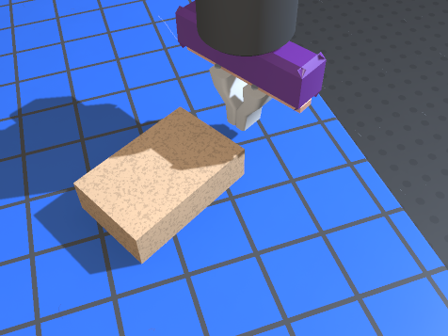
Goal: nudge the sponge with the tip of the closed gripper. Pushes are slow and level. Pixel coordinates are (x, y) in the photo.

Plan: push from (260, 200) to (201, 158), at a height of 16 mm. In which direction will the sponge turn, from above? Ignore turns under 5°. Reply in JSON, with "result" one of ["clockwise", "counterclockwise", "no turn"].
{"result": "counterclockwise"}

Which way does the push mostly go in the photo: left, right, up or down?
left
